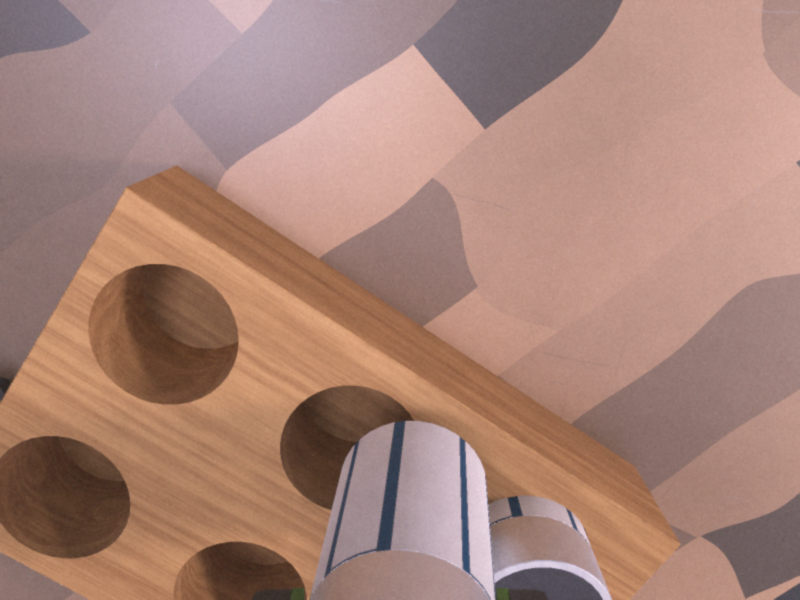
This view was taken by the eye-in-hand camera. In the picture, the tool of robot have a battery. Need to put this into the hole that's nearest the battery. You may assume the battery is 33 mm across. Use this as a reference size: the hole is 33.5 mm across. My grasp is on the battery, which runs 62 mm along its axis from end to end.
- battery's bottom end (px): [413, 484]
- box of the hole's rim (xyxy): [280, 385, 422, 513]
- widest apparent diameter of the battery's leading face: 145 px
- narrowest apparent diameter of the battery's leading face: 125 px
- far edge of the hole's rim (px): [349, 513]
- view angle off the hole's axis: 29°
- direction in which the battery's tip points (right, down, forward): [0.06, -0.33, 0.94]
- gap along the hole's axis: 7.7 mm
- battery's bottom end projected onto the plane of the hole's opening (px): [412, 467]
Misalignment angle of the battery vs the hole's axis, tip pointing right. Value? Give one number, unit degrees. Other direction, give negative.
3
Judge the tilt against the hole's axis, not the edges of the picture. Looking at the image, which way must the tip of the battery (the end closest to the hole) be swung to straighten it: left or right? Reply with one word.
left
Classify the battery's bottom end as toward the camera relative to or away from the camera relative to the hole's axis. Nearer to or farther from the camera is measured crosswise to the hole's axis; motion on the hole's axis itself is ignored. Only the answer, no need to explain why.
away
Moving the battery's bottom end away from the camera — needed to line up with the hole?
no
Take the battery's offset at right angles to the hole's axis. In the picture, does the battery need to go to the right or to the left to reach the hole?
It needs to go to the left.
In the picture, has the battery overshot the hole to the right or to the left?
It has overshot to the right.
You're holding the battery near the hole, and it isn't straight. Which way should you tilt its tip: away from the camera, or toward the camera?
away
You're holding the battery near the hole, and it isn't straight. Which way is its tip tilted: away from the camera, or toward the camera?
toward
